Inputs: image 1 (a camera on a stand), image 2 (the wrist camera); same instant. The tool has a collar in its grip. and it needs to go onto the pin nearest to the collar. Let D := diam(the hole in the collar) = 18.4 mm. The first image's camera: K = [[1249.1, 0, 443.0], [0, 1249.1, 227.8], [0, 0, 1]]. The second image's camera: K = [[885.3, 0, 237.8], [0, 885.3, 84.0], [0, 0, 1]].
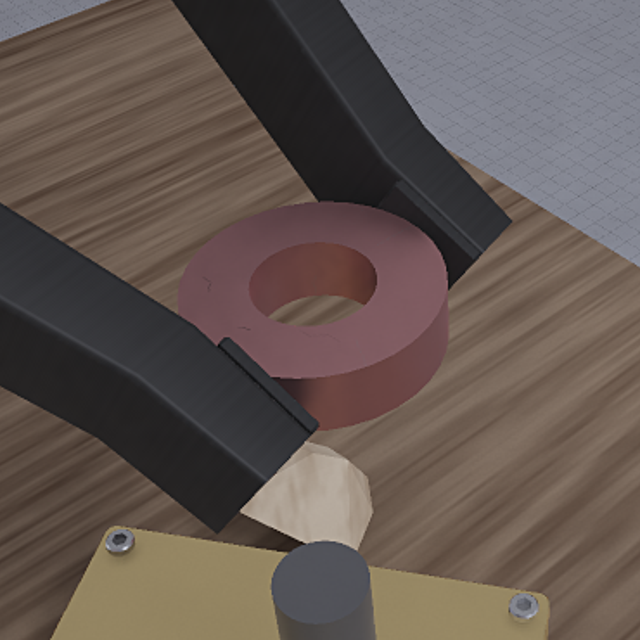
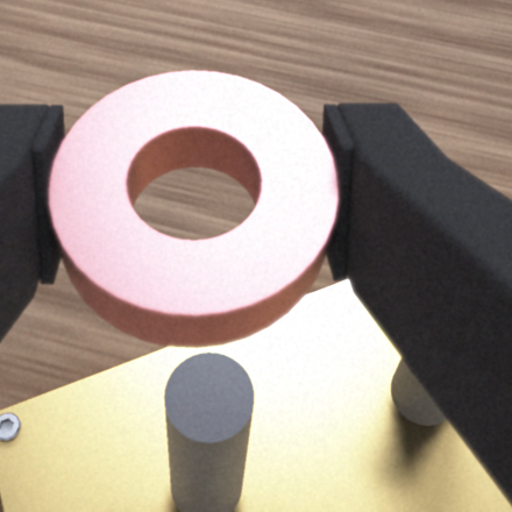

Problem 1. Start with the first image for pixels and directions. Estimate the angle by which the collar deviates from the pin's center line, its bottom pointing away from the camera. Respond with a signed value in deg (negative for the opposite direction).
0.0
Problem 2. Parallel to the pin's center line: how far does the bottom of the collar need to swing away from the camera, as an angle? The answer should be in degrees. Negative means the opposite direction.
0.0
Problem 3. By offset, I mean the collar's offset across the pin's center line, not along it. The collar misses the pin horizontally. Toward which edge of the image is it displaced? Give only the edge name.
right
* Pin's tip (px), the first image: (320, 581)
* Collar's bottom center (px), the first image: (319, 336)
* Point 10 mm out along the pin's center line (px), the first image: (315, 545)
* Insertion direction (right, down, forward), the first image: [0.02, 0.79, 0.62]
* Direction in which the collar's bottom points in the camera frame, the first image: [0.02, 0.79, 0.62]
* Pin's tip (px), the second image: (209, 395)
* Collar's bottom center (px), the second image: (194, 220)
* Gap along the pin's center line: 58.6 mm
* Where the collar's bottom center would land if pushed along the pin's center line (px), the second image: (194, 376)
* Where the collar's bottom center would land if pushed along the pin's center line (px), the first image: (347, 579)
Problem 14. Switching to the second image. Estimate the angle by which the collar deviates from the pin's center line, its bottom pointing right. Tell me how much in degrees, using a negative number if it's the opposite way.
0.0
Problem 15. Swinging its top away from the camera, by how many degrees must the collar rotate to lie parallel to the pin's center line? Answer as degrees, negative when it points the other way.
0.0
